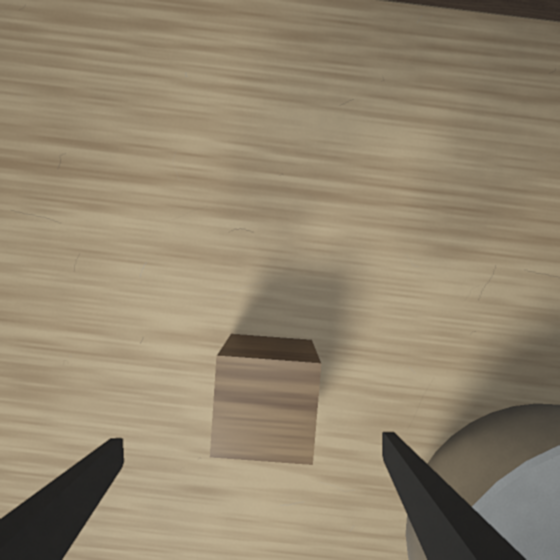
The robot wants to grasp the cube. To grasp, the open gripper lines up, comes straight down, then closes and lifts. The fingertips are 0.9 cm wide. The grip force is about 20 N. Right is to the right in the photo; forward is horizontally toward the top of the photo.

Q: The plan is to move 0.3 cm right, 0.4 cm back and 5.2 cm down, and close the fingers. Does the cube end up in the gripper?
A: Yes.
